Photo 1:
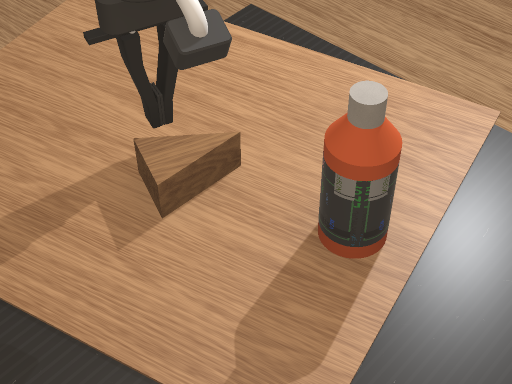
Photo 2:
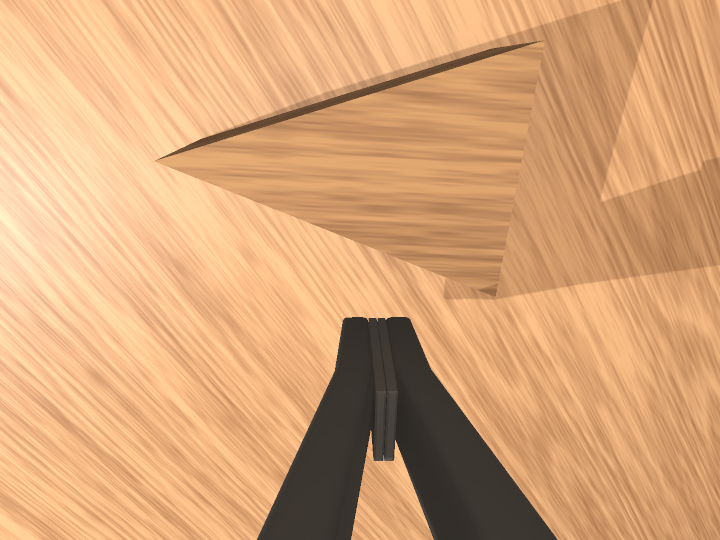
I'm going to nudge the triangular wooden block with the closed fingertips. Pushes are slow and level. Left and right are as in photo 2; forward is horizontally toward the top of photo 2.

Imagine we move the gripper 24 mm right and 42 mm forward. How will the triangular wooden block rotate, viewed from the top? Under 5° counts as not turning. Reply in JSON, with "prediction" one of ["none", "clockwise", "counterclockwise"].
{"prediction": "counterclockwise"}

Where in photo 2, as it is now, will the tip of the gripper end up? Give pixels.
(465, 211)

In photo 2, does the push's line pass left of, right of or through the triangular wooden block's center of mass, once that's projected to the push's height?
Right of it

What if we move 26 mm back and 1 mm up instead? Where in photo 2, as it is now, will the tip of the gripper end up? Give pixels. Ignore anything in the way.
(375, 417)

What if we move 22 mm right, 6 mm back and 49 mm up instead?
(492, 492)

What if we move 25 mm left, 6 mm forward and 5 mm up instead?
(289, 340)

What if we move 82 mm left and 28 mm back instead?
(122, 427)

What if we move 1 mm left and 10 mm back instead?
(371, 375)
